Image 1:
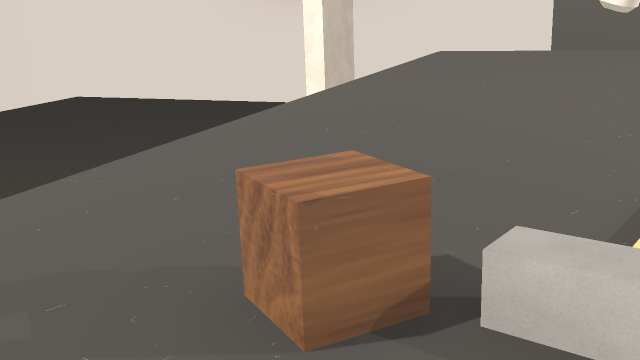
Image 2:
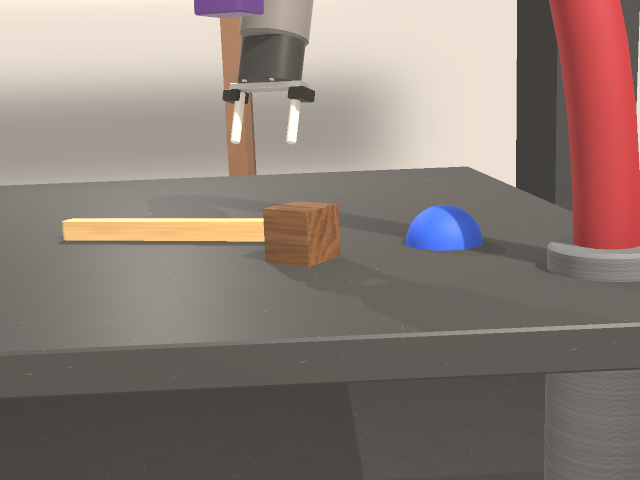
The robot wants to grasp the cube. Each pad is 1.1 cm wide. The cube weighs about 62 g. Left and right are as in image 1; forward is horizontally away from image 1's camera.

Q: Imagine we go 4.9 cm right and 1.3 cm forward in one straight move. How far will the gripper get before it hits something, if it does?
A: All the way
